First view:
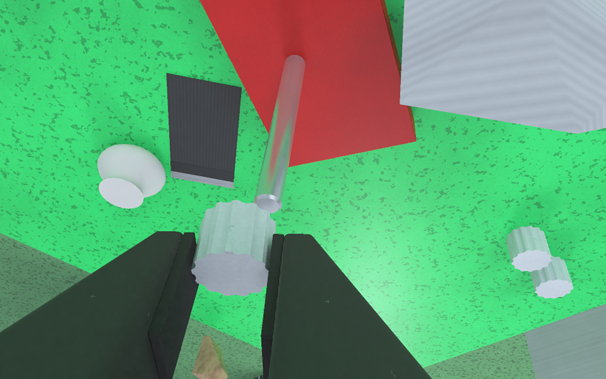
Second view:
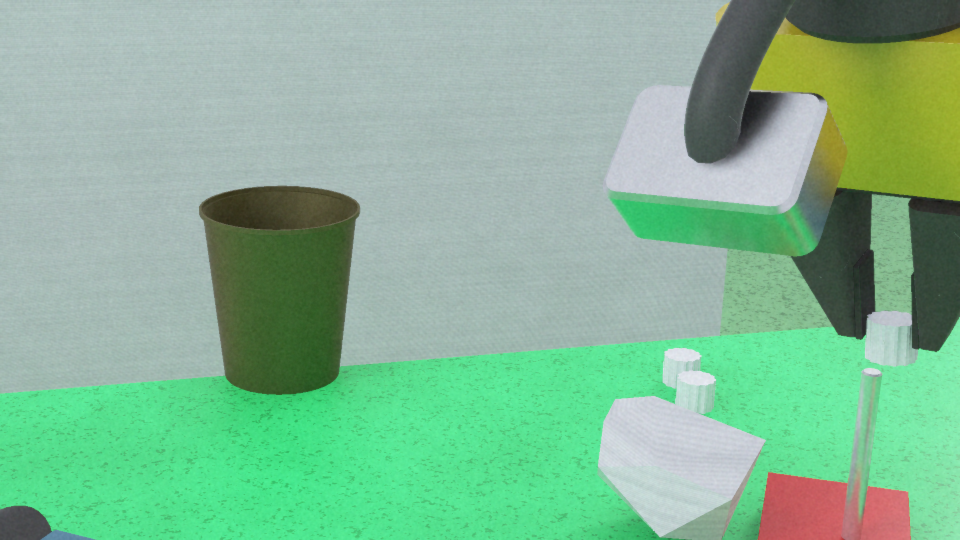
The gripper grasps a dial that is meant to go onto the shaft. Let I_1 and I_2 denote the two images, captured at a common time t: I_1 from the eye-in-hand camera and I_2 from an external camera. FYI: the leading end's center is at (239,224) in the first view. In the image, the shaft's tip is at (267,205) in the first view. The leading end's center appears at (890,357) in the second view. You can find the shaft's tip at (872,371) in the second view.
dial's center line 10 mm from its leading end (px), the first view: (233,262)
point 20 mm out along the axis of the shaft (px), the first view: (252,280)
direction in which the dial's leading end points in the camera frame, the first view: [0.02, -0.72, 0.69]
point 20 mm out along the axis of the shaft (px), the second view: (879,312)
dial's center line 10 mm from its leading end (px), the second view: (892,327)
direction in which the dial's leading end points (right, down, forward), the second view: [0.02, 0.96, 0.28]
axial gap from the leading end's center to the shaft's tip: 6.1 mm
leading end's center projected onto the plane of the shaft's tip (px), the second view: (888,375)
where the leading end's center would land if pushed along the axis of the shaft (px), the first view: (244,204)

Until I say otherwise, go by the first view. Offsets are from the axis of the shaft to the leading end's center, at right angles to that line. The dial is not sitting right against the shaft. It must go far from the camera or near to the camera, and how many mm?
Near to the camera, by 1.2 mm.

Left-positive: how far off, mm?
5.2 mm

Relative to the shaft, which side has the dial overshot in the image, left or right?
Left

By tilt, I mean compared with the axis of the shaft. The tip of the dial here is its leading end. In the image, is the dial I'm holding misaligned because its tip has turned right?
No

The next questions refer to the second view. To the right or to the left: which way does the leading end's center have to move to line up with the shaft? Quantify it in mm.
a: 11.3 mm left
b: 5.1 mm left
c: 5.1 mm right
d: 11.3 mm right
b

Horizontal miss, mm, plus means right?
5.1 mm
